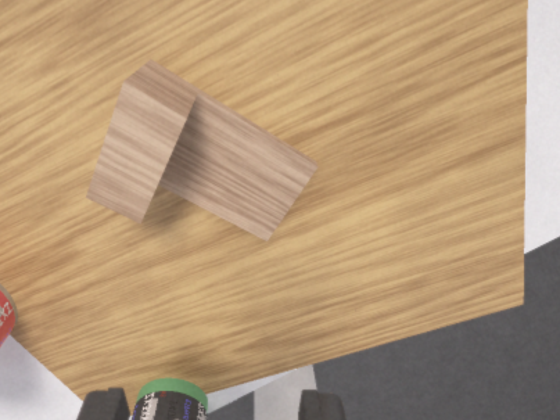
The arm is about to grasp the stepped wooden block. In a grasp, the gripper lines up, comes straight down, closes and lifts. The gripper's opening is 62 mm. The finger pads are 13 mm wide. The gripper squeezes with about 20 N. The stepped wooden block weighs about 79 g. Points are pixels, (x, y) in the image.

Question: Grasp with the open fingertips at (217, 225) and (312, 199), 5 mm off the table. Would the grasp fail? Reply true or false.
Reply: true
